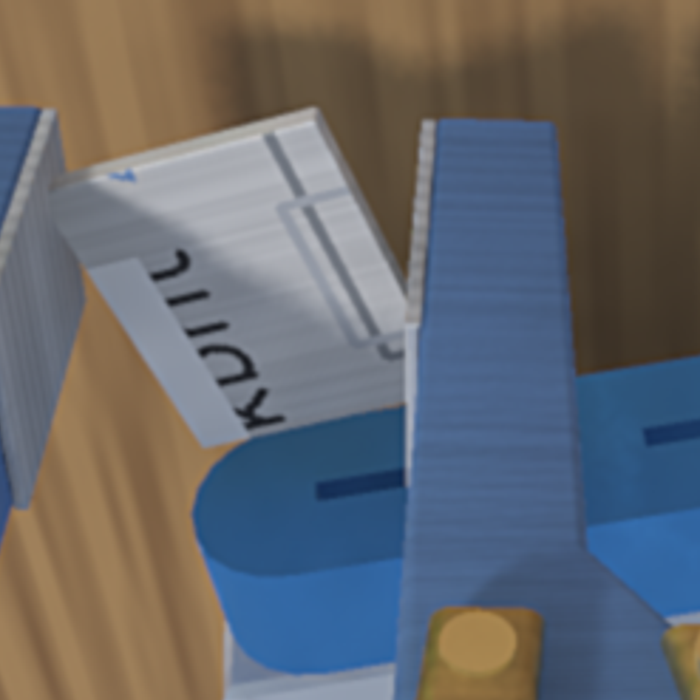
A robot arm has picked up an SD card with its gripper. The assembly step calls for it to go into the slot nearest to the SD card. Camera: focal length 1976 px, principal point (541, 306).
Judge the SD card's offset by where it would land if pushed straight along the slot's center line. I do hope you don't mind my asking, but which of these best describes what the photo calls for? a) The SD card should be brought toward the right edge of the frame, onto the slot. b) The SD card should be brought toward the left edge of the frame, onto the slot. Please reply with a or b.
a

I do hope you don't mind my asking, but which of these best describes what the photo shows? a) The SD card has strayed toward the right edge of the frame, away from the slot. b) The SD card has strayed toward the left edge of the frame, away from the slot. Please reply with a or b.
b

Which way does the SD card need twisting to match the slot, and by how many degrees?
Counterclockwise, 6°

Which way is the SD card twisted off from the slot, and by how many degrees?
Clockwise, 6°

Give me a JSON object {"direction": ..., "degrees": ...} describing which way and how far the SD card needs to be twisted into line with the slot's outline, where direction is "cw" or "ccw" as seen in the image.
{"direction": "ccw", "degrees": 6}

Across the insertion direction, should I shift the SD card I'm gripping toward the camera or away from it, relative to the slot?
I should shift it toward the camera.

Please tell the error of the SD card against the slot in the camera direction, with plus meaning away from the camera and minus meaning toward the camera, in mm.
+2.8 mm

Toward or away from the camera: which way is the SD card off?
Away from the camera

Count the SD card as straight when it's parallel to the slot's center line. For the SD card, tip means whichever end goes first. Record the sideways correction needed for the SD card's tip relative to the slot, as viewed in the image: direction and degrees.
Left, 11°

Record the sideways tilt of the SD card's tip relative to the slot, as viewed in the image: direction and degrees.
Right, 11°
